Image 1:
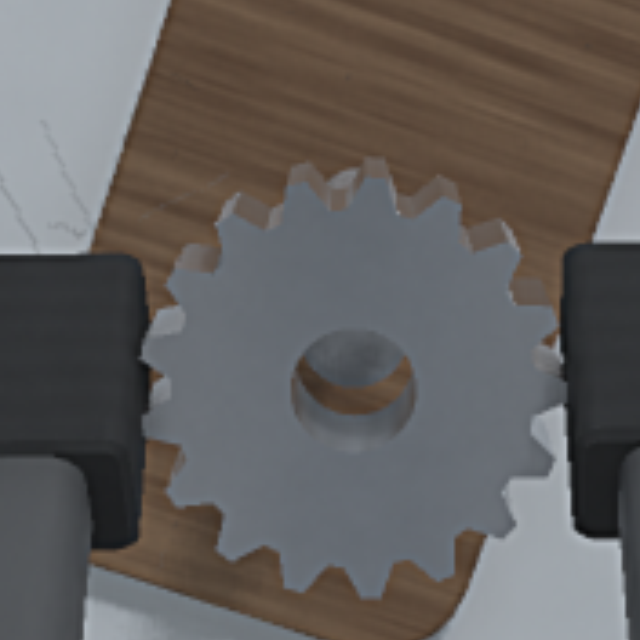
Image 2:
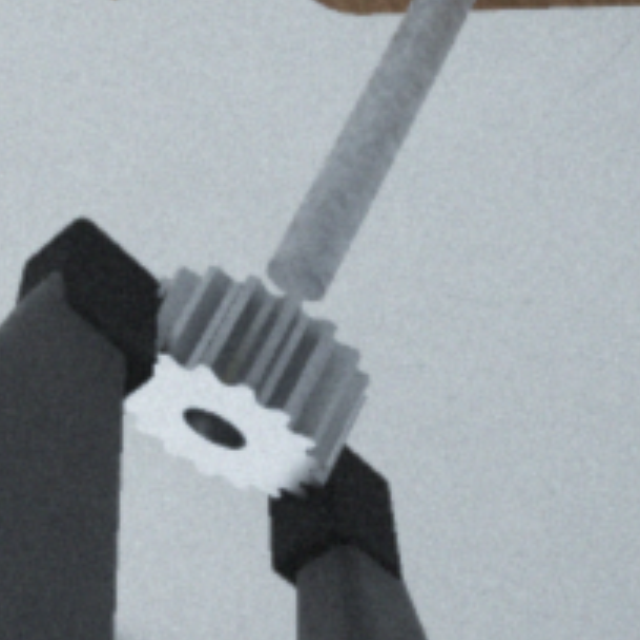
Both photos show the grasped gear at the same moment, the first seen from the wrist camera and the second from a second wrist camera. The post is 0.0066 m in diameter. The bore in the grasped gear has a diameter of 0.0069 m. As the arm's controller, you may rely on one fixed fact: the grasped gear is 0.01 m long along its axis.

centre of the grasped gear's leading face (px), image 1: (354, 357)
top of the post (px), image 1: (354, 334)
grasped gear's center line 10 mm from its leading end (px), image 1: (353, 389)
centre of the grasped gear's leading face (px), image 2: (261, 343)
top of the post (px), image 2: (295, 280)
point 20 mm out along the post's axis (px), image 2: (207, 442)
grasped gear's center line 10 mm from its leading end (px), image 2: (216, 425)
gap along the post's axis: 8.1 mm
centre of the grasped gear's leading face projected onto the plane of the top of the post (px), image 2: (294, 280)
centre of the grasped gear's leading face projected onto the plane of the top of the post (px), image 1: (355, 334)

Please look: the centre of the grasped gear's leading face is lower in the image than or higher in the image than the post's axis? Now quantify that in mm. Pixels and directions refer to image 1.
0.0 mm

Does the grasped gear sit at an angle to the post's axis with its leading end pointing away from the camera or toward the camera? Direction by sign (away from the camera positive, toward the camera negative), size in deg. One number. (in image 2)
0.0

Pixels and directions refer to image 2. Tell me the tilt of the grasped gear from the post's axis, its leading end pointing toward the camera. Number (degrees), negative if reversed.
0.0
